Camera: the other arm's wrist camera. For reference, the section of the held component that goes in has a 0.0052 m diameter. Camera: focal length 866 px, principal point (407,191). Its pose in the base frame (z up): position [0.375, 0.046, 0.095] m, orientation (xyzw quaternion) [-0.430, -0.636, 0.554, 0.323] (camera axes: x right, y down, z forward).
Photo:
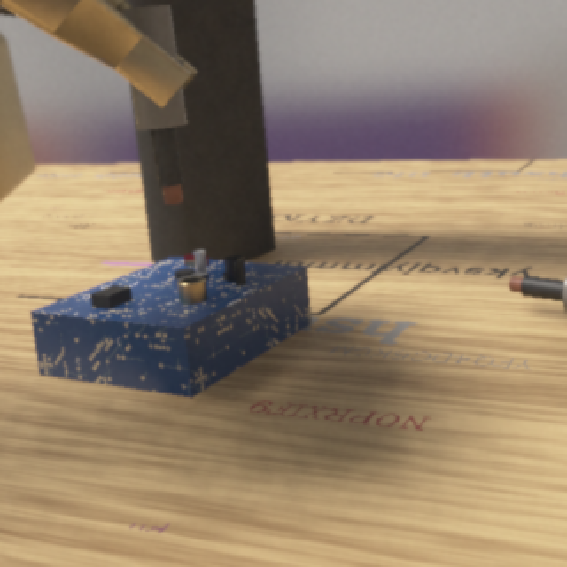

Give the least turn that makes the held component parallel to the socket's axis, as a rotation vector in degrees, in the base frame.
[-2, -1, 0]
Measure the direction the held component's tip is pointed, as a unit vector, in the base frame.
[-0.02, 0.03, -1.00]
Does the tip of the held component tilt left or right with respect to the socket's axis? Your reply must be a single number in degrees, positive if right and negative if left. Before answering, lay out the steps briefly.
Tip at (173,202)
50 mm back along its center line: (148,31)
If it were straight, that would be at (154,31)
The difference has a component of 5.9 px left
At about 3.63 px/mm, that's 5.9 / 3.63 = 1.6 mm
Its top leans asin(1.6 / 50) = 2° that way, so its tip points right
Answer: 2
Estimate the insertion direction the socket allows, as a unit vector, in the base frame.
[0.00, 0.00, -1.00]
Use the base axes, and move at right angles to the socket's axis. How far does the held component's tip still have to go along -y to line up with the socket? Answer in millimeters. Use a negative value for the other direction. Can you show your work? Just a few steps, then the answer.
Move right ≈ 2.5 mm, along [-0.65, 0.76, 0.00]
Move to the far side ≈ -0.4 mm, along [-0.76, -0.65, 0.00]
y: 2.5 × 0.76 + -0.4 × -0.65 = 2.2 mm
Answer: -2.2
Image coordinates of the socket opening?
(191,280)
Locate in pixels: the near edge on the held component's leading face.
(173,203)
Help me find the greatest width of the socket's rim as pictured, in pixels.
20 px
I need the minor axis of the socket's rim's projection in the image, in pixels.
5 px
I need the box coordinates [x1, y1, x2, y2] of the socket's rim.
[181, 277, 201, 283]
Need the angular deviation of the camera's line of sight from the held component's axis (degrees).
81 degrees
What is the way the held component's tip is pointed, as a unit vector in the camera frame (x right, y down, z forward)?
[0.10, 0.98, 0.18]
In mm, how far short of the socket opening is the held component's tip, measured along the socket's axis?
24.2 mm
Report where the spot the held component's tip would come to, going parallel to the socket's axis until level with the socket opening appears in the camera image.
(182,280)
